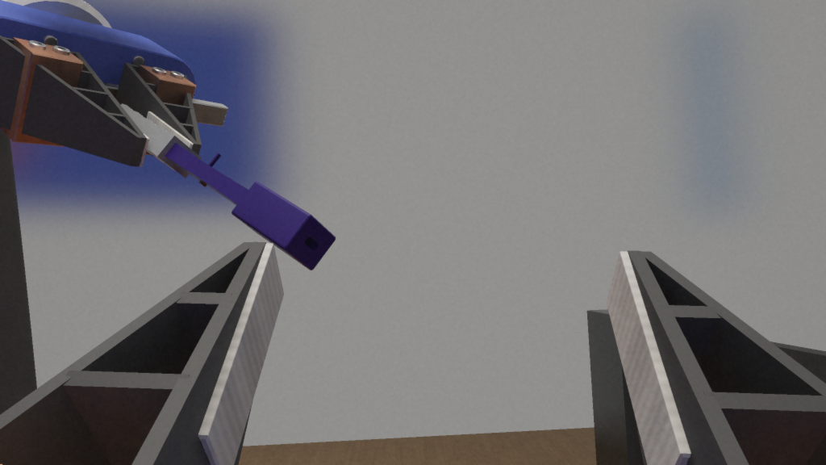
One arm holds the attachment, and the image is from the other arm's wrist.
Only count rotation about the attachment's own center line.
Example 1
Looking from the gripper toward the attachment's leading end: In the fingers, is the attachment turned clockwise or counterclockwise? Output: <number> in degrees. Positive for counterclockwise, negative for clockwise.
29

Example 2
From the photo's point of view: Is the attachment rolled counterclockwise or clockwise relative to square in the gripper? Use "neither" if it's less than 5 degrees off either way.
Clockwise

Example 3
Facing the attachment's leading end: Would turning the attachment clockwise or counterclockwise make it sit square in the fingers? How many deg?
29 degrees counterclockwise
